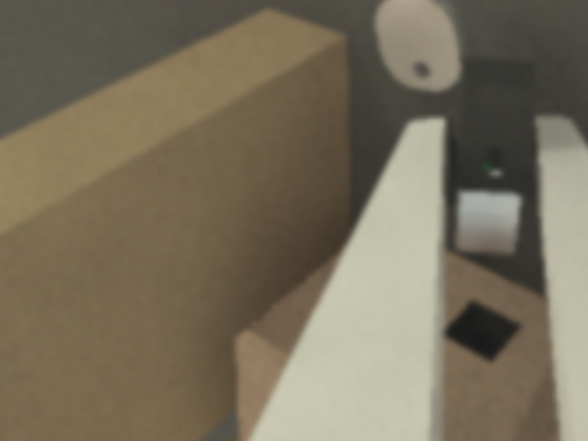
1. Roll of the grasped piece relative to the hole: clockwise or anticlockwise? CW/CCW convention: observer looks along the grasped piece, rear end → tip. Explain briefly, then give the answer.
Across its tip, its midline runs from [457, 232] to [511, 235]
Matched to the hole, that would run from [462, 222] to [507, 245]
So it's rolled about 33° anticlockwise
=> Anticlockwise
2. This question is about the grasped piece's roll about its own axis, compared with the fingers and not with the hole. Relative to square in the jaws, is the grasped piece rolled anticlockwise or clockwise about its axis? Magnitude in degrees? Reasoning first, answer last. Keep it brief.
Across its tip, its midline runs from [457, 232] to [511, 235]
Square in the fingers, that would run from [457, 232] to [511, 235]
So it's rolled about 0°
=> 0°
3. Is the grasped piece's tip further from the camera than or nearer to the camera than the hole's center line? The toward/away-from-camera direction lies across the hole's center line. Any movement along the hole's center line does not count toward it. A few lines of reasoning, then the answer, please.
Tip at [484, 234], hole at [481, 329]
Gap along the axis ≈ 22.4 mm
Pushed straight in, it lands at [478, 338]
Its miss has a component of 9.0 px nearer to the camera
Scale that way ≈ 4.19 px/mm
Offset = 9.0 / 4.19 = 2.1 mm
=> Nearer
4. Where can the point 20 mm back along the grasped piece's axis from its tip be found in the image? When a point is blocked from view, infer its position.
[493, 134]
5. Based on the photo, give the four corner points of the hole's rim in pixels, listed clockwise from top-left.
[472, 298], [523, 325], [491, 363], [439, 334]
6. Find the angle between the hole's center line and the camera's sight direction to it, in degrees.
47
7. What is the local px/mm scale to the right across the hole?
5.5
